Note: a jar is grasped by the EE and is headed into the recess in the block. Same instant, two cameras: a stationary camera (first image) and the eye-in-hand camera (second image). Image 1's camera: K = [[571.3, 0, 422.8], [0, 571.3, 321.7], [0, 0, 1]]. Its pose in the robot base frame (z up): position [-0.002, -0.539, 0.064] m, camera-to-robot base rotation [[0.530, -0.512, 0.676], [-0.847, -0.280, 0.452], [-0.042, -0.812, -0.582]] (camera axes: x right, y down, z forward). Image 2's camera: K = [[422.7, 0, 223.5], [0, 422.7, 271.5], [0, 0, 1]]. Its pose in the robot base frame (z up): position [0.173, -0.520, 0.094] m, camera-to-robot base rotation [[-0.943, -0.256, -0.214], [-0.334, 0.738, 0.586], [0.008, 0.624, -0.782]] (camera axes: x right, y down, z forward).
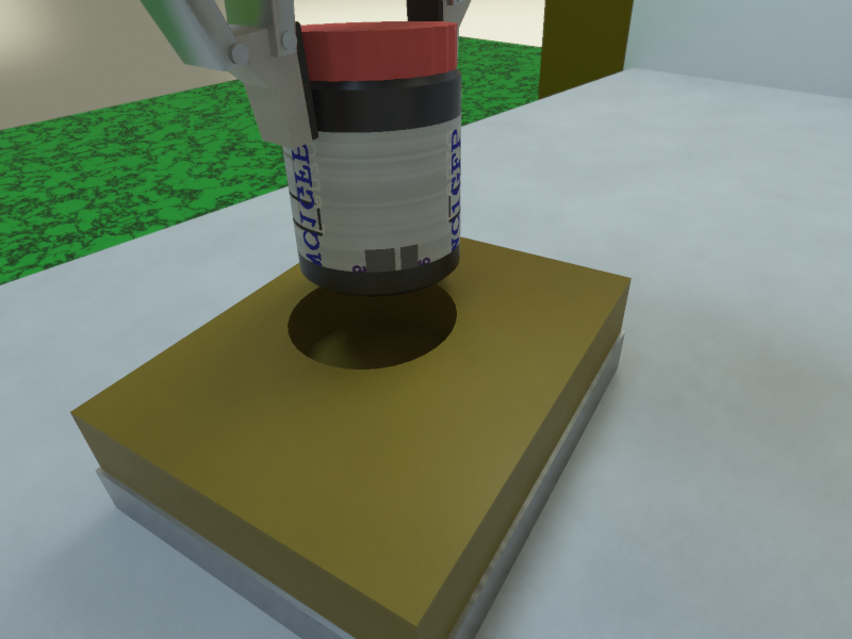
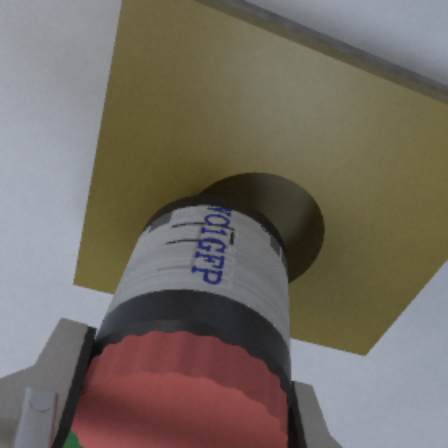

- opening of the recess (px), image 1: (372, 314)
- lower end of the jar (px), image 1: (380, 263)
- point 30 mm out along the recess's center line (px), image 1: (364, 239)
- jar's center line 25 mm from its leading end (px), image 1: (376, 196)
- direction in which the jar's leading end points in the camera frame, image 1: [0.02, 0.87, 0.50]
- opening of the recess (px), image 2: (252, 239)
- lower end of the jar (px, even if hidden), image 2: (212, 257)
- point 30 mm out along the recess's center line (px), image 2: (257, 285)
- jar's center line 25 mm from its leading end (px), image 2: (204, 300)
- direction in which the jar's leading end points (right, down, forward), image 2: [0.09, -0.62, 0.78]
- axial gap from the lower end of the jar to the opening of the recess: 12.0 mm
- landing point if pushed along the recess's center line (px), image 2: (212, 240)
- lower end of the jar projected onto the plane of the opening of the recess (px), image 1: (383, 290)
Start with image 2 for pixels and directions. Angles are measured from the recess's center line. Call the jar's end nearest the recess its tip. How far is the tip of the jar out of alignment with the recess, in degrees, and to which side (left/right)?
6 degrees, right
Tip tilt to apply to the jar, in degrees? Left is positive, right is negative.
+6°
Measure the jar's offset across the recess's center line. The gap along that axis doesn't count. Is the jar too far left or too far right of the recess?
left
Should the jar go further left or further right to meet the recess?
right
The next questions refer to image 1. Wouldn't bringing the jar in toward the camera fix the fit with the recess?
Yes
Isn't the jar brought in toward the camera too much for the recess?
No
